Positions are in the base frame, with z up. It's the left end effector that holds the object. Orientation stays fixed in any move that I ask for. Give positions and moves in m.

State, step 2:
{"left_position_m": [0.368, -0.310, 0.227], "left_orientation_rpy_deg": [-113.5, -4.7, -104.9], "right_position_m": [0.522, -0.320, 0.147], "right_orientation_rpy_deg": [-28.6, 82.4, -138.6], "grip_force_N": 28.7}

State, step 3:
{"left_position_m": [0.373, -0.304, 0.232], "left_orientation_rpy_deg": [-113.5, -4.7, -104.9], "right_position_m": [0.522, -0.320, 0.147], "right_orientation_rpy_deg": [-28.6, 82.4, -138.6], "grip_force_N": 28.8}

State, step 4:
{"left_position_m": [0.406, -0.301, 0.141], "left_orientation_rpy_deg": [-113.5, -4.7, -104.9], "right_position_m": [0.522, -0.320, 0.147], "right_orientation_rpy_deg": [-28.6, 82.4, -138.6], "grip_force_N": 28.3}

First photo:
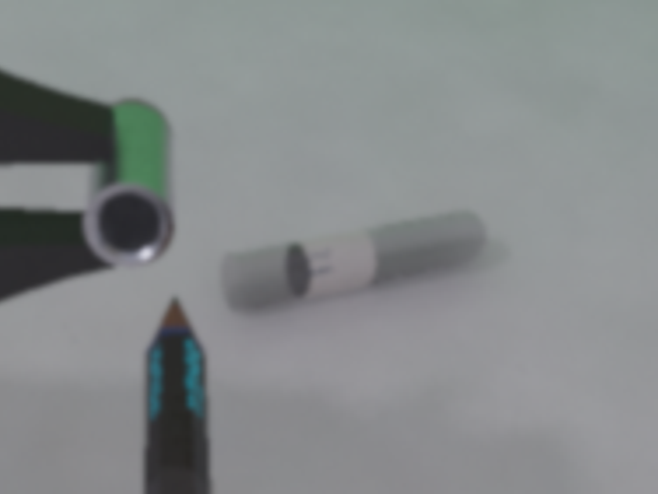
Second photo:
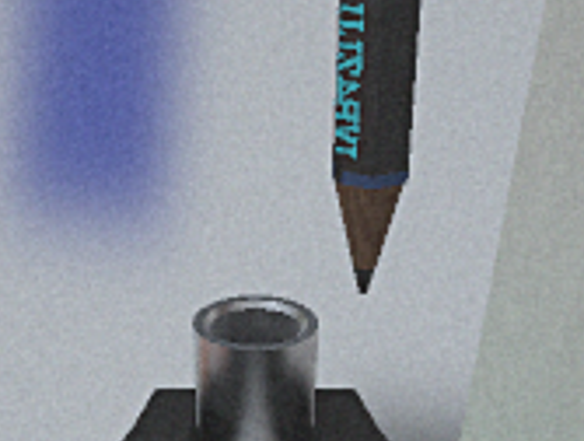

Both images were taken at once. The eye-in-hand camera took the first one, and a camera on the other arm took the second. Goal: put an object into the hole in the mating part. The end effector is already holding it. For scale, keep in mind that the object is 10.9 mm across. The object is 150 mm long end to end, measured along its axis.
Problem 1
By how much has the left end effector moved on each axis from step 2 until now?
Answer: [0.038, 0.009, -0.086]

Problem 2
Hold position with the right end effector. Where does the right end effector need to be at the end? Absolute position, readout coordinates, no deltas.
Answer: [0.522, -0.320, 0.147]

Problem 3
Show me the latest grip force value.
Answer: 28.3 N
